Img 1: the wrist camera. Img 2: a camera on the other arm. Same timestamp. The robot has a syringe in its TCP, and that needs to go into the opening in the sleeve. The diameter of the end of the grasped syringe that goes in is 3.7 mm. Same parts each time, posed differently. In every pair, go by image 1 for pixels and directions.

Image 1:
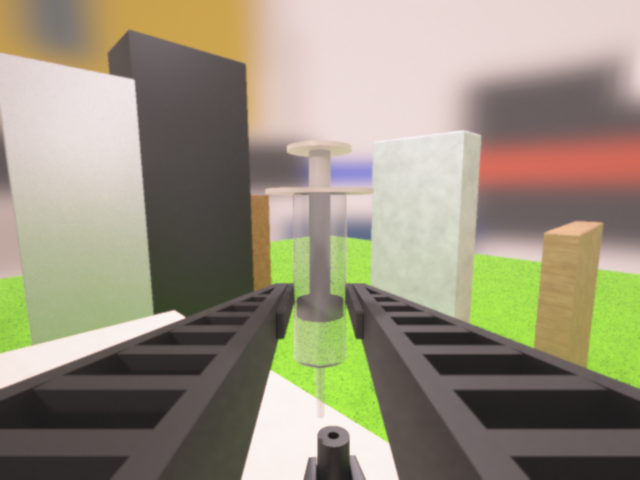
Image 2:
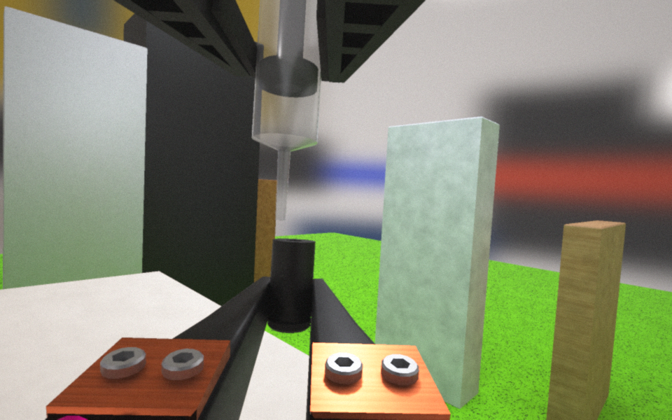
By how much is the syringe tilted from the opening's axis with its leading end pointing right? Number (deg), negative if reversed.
0
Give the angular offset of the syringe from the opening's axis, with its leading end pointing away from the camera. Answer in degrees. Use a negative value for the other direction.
0
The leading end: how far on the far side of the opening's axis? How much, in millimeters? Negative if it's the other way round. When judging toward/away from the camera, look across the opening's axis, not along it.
3.0
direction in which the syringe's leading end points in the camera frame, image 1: [0.00, 1.00, 0.08]

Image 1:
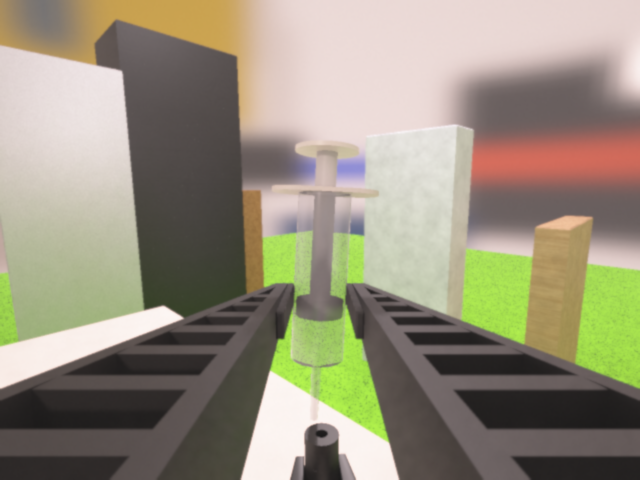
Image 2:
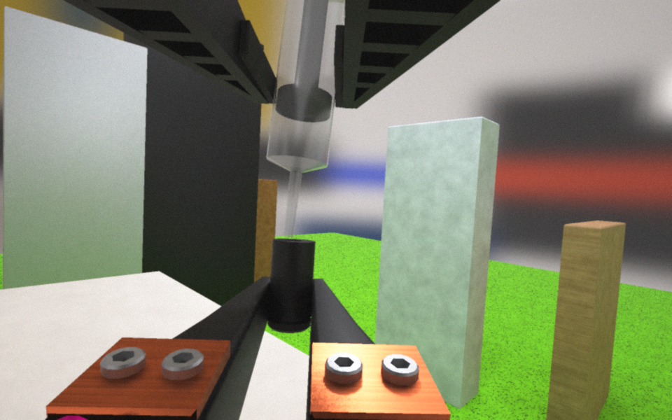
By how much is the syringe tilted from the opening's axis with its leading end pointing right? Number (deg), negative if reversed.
-3
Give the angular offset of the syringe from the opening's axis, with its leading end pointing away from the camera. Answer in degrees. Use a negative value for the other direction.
-3
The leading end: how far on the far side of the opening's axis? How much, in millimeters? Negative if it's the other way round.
8.3
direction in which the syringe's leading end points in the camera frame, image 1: [-0.05, 1.00, 0.04]

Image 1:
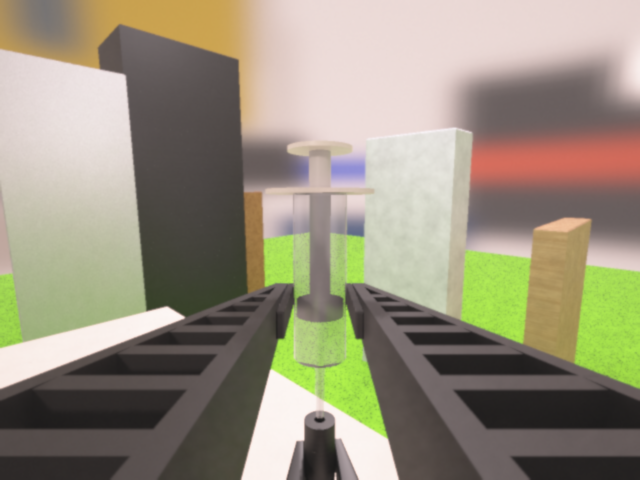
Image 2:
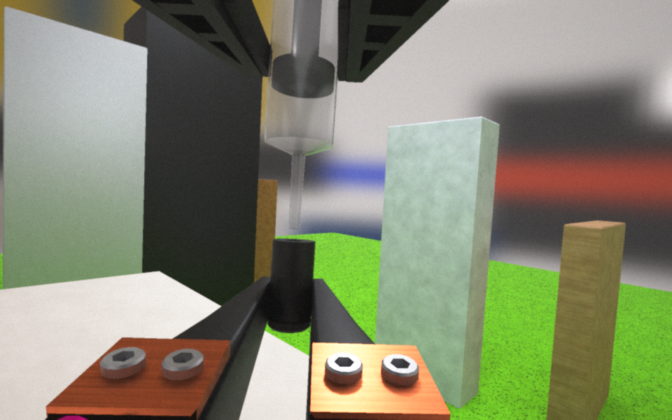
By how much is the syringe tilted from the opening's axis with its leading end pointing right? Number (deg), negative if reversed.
0
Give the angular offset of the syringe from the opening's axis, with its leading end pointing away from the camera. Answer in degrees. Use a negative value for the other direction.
0
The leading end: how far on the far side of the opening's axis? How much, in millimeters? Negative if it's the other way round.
-3.2
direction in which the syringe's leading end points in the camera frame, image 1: [0.00, 1.00, 0.09]

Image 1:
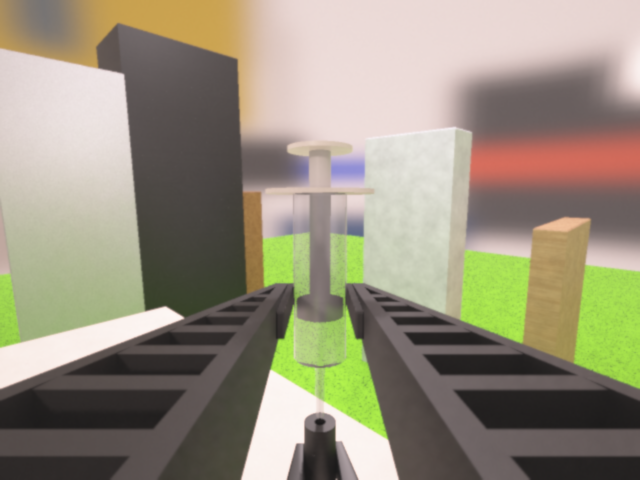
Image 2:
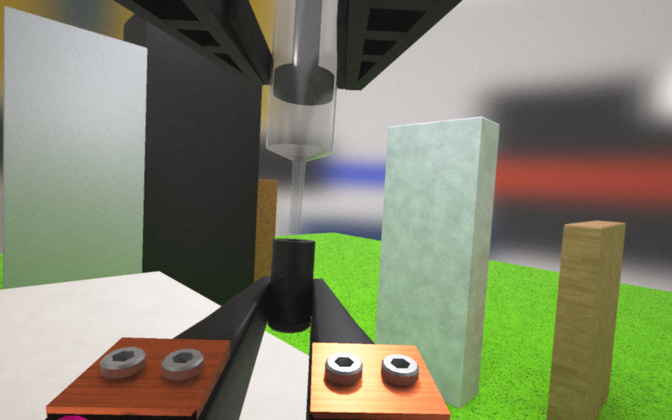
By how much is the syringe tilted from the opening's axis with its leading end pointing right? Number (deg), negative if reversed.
0
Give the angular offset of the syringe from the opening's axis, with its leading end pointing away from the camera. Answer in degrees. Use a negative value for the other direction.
0
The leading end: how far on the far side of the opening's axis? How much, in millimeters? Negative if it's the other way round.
0.0
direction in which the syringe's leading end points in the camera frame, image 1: [0.00, 1.00, 0.09]
